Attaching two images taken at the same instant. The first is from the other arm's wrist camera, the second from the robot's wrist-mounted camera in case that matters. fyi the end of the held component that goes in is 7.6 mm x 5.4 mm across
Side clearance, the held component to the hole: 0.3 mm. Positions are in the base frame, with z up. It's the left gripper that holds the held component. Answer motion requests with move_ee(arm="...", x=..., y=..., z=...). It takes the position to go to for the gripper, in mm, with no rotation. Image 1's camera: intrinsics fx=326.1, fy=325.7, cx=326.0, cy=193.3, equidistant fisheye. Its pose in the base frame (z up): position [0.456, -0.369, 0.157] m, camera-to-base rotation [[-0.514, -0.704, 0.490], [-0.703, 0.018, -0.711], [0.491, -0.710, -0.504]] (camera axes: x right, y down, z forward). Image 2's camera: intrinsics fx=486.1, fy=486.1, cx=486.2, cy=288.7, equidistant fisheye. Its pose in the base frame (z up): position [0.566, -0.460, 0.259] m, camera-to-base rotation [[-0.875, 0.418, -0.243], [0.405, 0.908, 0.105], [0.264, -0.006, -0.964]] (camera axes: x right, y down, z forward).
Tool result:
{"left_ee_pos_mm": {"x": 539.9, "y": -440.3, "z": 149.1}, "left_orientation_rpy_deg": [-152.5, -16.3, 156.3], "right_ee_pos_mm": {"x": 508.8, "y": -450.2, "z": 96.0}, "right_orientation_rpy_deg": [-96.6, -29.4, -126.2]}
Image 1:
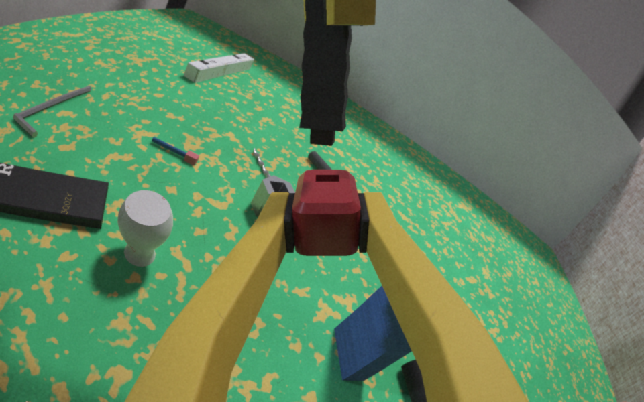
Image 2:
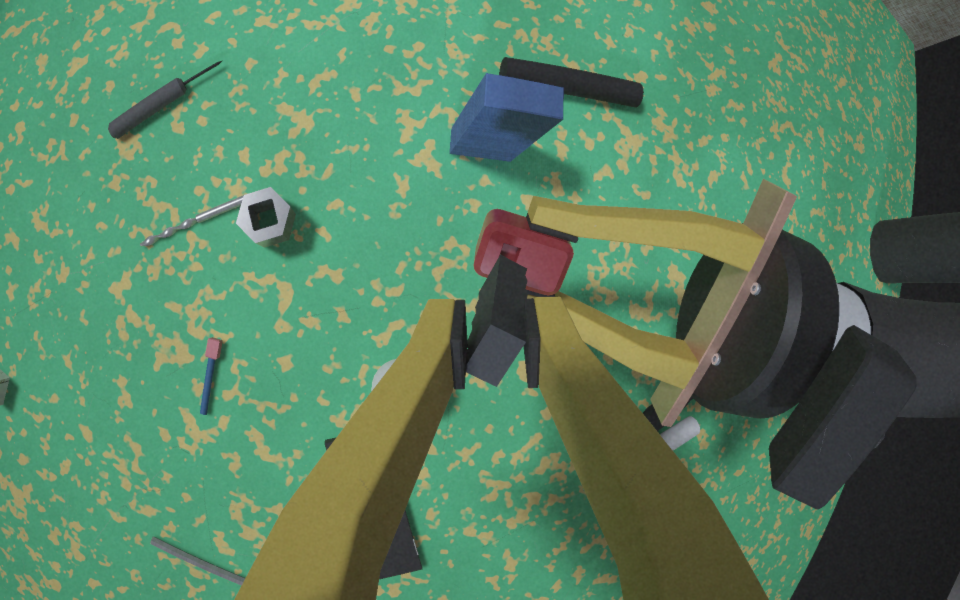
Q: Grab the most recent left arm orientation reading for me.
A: [-152.5, -16.3, 156.3]
